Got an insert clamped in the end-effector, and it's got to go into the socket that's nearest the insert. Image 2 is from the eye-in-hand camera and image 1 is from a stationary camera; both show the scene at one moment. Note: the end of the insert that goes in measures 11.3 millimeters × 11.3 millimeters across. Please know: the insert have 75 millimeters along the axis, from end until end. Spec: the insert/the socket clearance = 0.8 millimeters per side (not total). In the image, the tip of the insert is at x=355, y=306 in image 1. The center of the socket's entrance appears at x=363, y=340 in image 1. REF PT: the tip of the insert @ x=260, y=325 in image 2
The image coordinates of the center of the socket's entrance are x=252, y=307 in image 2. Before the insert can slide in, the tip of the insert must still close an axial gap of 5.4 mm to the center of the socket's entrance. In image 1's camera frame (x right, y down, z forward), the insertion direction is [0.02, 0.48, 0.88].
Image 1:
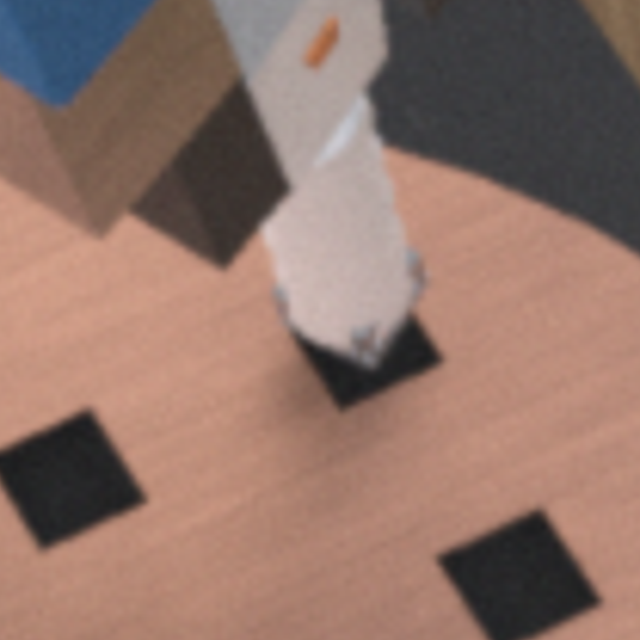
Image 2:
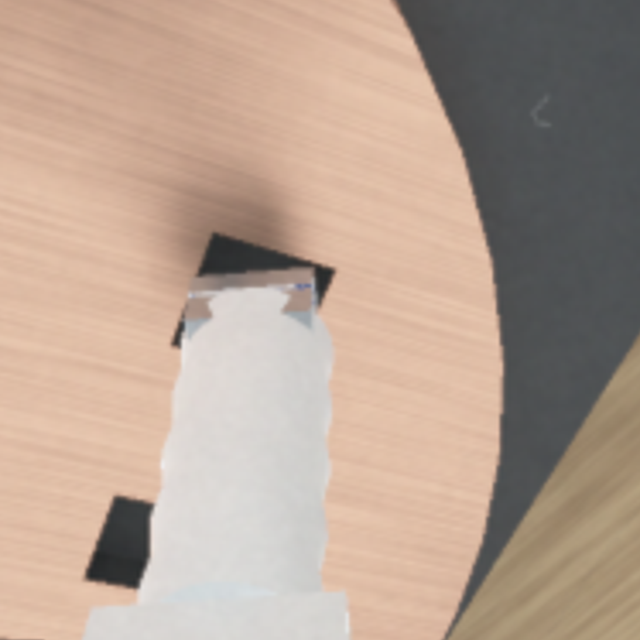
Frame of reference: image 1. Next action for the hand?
Swing the insert's back end 10 degrees right and 7 degrees away from the camera, pivoting on its tip. Turn it 28 degrees clockwise, as seen from its back end. Move the insert 0.001 m right and 0.001 m toward the camera. Then push it straight in.

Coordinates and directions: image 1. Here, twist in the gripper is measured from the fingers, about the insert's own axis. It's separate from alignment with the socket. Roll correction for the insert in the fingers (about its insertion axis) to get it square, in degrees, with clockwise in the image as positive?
6°

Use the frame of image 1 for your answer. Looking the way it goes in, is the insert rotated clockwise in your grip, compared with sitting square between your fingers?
No
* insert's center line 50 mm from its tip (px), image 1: x=293, y=94
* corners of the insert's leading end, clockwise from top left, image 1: x=338, y=243, x=425, y=287, x=372, y=370, x=285, y=325
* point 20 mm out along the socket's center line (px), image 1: x=376, y=243
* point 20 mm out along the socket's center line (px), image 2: x=283, y=434
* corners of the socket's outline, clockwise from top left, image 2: x=212, y=231, x=337, y=269, x=289, y=377, x=169, y=346
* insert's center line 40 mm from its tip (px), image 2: x=233, y=591
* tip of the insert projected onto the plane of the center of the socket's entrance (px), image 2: x=252, y=293
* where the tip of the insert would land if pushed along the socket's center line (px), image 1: x=352, y=332

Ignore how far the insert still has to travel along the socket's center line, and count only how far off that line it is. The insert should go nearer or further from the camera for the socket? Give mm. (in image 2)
Further, 2 mm.

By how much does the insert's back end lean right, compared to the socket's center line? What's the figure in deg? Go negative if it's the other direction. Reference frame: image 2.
-10
